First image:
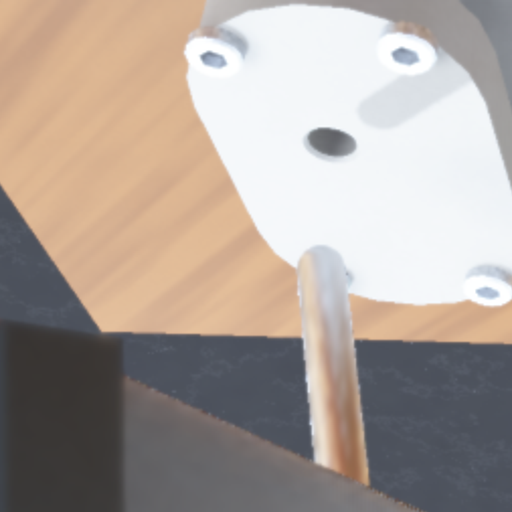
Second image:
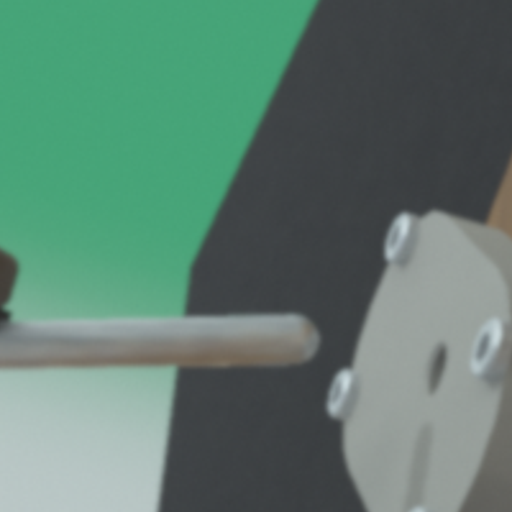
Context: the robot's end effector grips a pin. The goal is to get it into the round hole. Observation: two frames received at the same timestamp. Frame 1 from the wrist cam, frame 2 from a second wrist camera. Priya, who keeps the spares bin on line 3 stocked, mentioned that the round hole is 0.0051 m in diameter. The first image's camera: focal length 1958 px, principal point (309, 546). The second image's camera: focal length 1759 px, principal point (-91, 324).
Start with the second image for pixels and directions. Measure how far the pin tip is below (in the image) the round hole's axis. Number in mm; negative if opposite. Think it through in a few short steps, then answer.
Tip at (317, 339), round hole at (434, 370)
Gap along the axis ≈ 11.7 mm
Pushed straight in, it lands at (429, 371)
Its miss has a component of 2.2 px down in the image
Scale that way ≈ 10.03 px/mm
Offset = 2.2 / 10.03 = 0.2 mm
So: 0.2

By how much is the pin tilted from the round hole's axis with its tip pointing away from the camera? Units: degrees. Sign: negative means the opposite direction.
-1

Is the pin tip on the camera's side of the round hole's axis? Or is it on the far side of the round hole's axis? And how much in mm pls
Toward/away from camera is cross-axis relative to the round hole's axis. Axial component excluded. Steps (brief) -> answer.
The second image: tip at (317, 339), round hole at (434, 370)
The first image: tip at (319, 250), round hole at (331, 145)
Let g be the gap along the axis, d the offset away from the second image's camera, and s the offset downward in the second image
s ≈ 0.2 mm
In the second image it looks 11.6 mm out along the axis: 0.96 g + 0.29 d = 11.6
In the first image it looks 1.1 mm across the axis (right is positive): 0.59 d + 0.8 s = 1.1
Solving: g = 11.6 mm, d = 1.6 mm
So: Far side, 1.6 mm
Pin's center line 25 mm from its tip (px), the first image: (340, 458)
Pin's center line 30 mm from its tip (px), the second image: (17, 345)
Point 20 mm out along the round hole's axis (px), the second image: (241, 315)
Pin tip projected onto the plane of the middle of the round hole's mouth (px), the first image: (340, 153)

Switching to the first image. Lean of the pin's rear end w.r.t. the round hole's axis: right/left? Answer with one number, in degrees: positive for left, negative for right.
-14
